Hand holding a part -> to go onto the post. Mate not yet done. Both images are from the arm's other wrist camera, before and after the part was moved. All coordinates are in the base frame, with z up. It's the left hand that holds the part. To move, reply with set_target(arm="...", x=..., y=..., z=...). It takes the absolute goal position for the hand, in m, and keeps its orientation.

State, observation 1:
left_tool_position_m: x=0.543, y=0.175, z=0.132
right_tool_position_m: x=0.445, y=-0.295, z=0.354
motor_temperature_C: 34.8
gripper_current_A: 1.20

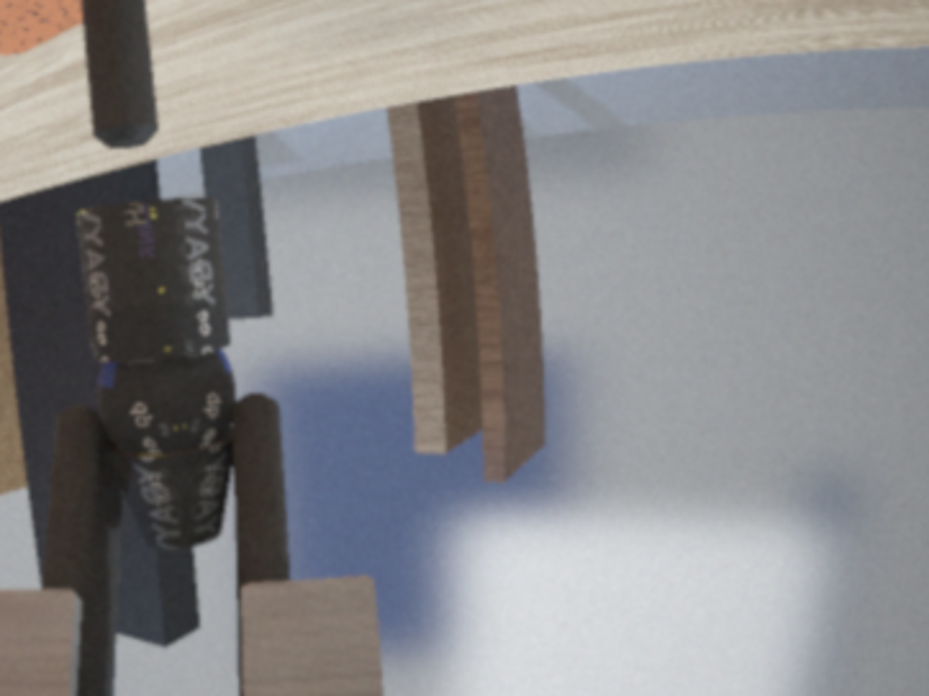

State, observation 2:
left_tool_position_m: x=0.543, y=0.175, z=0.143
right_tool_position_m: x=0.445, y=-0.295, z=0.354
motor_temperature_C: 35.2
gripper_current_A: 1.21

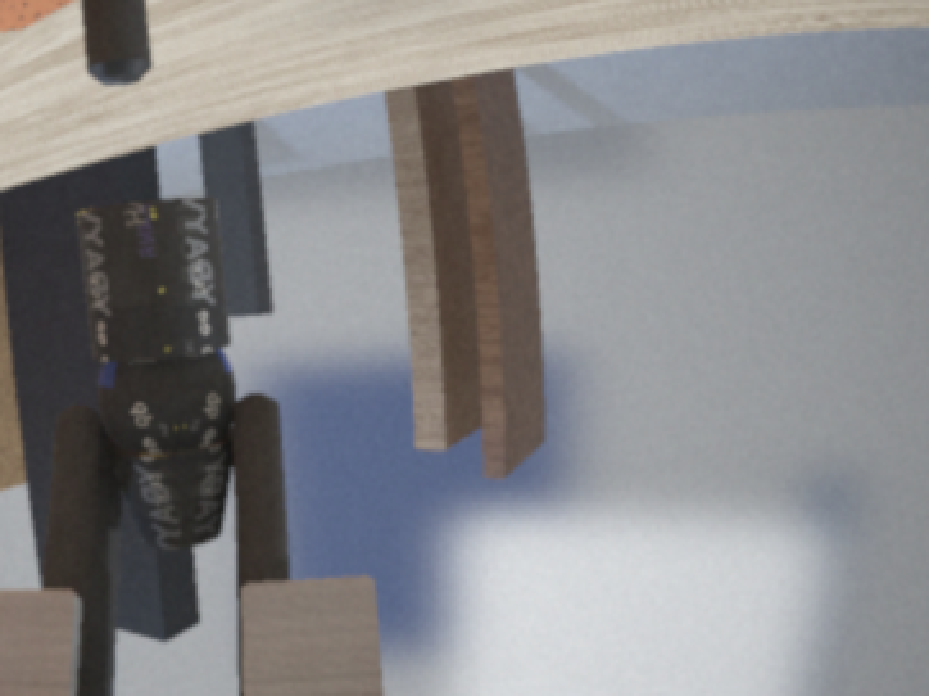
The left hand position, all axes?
x=0.543, y=0.175, z=0.143
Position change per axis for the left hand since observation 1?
x=0.000, y=0.000, z=0.011
